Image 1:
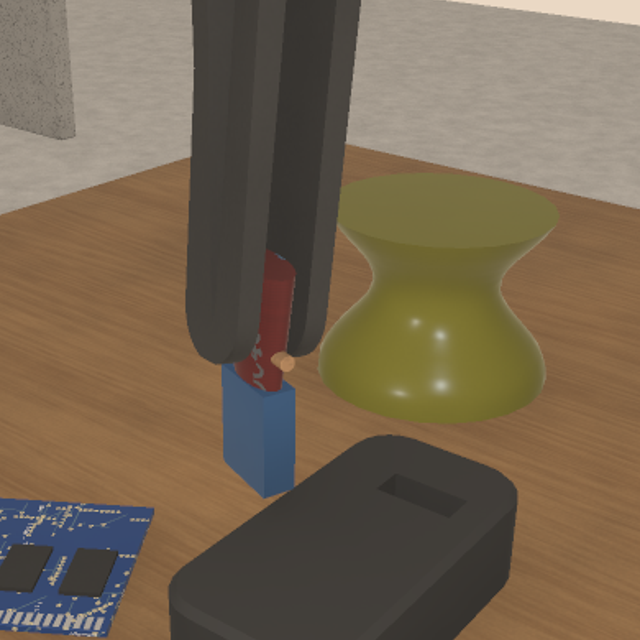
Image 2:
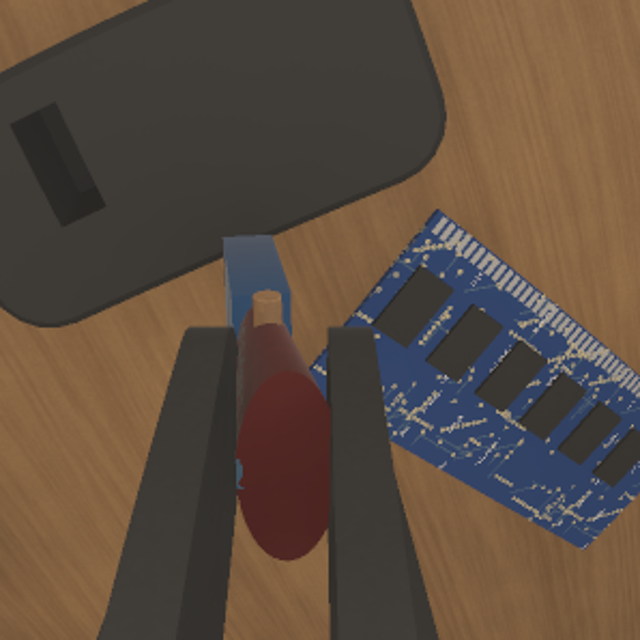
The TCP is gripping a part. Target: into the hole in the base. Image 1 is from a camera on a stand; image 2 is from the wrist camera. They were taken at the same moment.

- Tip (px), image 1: [258, 475]
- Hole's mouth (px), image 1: [421, 494]
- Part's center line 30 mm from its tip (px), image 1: [257, 340]
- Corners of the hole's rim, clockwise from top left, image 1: [376, 488], [396, 473], [468, 501], [449, 518]
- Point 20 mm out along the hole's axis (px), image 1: [427, 407]
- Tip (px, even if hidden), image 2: [248, 287]
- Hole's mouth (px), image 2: [58, 165]
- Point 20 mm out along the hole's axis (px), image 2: [30, 204]
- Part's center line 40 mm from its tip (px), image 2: [280, 437]
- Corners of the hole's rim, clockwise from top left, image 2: [9, 124], [55, 101], [106, 206], [61, 227]
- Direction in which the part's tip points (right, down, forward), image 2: [-0.16, -0.42, 0.90]
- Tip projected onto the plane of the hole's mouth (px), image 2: [247, 280]
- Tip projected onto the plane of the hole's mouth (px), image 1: [258, 487]

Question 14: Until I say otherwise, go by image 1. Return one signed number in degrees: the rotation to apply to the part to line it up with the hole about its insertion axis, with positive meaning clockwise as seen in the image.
-21.3

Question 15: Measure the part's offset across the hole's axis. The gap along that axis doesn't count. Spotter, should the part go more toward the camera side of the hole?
Yes

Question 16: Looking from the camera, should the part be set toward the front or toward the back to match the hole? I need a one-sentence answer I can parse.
It should be set toward the front.

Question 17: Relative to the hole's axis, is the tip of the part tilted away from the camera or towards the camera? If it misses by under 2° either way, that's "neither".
neither

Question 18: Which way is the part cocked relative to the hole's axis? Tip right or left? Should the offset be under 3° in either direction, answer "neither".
neither

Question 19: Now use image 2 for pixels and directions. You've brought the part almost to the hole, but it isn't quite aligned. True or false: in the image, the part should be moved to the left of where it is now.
True
